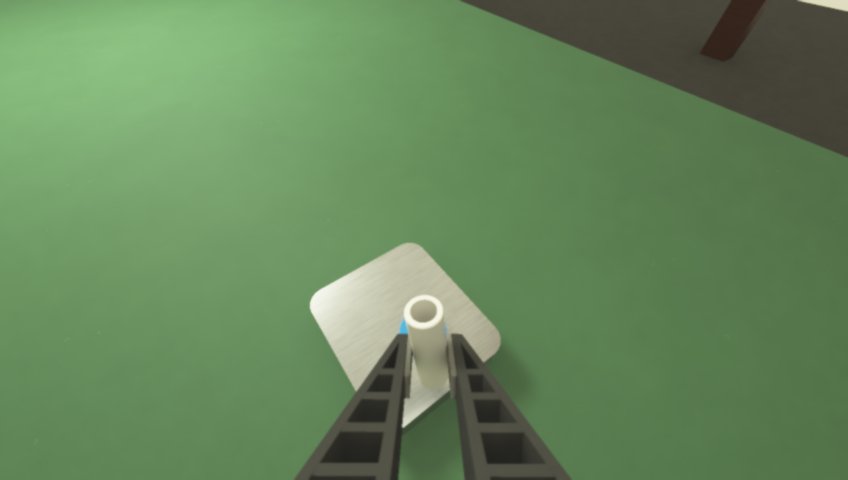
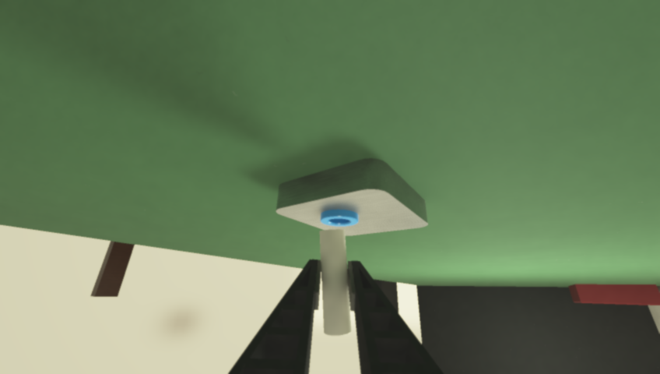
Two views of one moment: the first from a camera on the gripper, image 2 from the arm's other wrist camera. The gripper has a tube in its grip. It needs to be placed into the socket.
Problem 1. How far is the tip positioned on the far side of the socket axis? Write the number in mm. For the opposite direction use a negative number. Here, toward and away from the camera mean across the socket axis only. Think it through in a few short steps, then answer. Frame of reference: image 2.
Image 2: tip at [332, 230], socket at [339, 221]
Image 1: tip at [433, 373], socket at [423, 330]
Let g be the gap along the axis, d the offset away from image 2's camera, and s the offset to the right in image 2
s ≈ -3.9 mm
In image 2 it looks 4.6 mm out along the axis: 0.97 g + 0.26 d = 4.6
In image 1 it looks -18.3 mm out along the axis: 0.4 g + 0.92 d - 0.01 s = -18.3
Solving: g = 11.4 mm, d = -24.9 mm
Answer: -24.9
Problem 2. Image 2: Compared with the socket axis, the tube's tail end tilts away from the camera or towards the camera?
away
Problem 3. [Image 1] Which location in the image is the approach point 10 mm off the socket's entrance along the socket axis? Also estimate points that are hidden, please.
[422, 321]
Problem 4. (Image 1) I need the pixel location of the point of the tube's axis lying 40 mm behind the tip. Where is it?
[425, 323]
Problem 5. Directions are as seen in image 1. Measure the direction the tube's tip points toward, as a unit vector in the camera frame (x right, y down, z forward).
[0.09, 0.72, 0.68]
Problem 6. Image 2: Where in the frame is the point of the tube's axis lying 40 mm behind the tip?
[336, 314]
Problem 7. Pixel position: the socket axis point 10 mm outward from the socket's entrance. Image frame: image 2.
[338, 237]
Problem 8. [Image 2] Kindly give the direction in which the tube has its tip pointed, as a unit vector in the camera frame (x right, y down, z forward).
[-0.05, -0.96, 0.26]
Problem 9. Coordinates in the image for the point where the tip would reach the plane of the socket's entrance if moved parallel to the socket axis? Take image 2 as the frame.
[332, 209]
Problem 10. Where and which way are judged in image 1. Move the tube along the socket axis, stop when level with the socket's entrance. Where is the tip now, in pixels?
[432, 381]
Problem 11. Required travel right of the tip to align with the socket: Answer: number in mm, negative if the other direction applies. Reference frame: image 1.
-5.1
